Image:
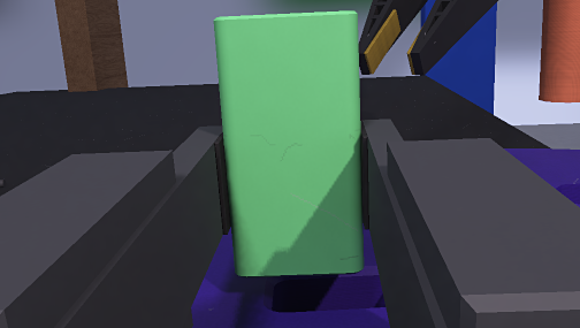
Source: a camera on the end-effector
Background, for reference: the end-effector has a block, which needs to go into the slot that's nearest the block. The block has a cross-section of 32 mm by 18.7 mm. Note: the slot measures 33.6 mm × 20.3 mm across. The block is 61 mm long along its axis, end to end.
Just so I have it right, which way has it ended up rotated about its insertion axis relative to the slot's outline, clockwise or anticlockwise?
Clockwise
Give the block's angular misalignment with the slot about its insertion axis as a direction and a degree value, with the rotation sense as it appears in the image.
clockwise 2 deg
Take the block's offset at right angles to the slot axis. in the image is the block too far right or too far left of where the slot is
too far left
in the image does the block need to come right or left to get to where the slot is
right
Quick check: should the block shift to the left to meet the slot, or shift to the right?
It should shift to the right.
